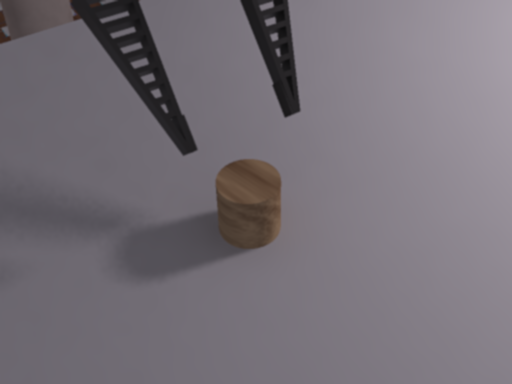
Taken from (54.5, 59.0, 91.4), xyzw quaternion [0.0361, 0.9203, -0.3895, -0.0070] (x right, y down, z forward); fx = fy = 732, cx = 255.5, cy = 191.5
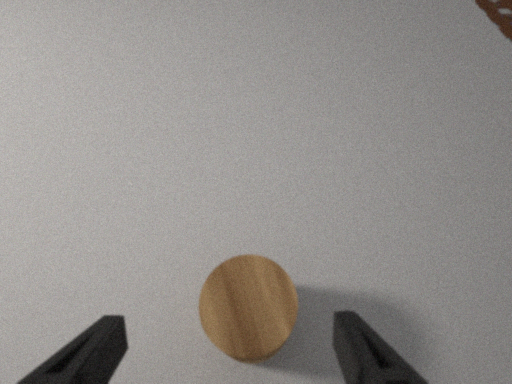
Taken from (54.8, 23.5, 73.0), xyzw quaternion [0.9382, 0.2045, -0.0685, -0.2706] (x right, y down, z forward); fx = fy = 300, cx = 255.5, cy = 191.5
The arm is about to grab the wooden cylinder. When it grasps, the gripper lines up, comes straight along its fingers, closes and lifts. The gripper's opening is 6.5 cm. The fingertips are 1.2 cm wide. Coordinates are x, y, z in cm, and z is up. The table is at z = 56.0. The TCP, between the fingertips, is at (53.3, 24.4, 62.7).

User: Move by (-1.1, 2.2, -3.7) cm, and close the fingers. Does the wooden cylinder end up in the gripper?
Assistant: Yes.
